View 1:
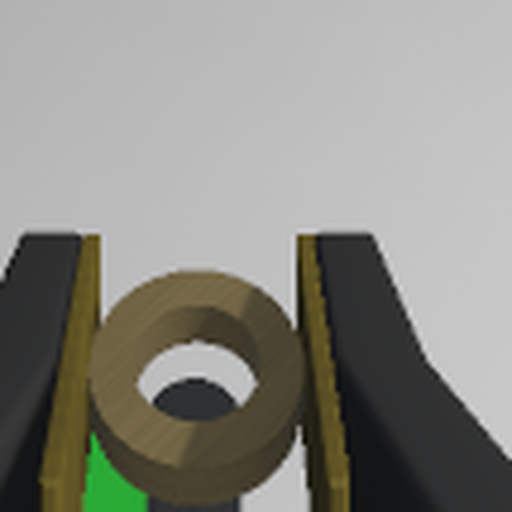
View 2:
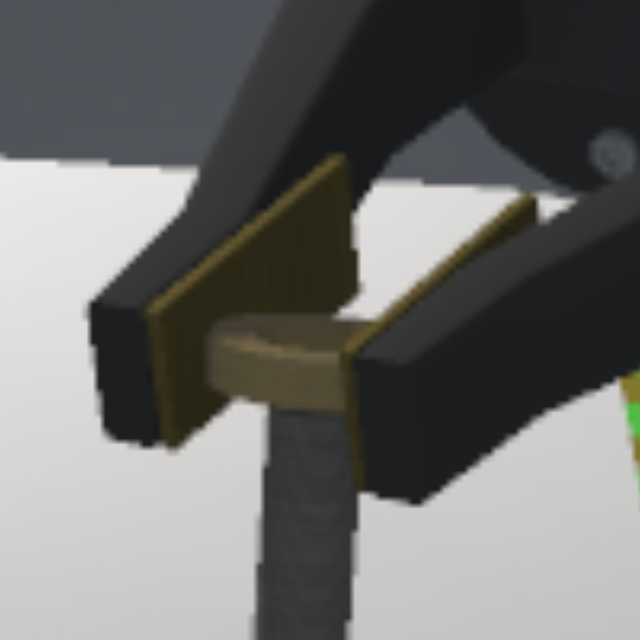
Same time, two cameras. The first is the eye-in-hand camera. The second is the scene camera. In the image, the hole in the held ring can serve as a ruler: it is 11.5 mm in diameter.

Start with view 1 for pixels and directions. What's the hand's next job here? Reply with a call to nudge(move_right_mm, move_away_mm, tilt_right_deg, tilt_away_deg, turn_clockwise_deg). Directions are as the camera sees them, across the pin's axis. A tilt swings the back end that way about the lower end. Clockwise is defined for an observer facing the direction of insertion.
nudge(-0.3, -0.8, 0, 0, 0)
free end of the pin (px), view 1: (194,424)
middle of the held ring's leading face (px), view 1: (196,399)
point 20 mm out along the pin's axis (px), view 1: (193,252)
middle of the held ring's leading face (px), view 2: (311,386)
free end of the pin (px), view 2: (316,407)
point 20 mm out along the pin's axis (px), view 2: (330,193)
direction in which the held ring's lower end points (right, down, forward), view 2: [-0.06, 0.93, 0.37]
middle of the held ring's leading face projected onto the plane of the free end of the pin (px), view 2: (309,408)
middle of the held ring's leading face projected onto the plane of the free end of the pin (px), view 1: (196,416)
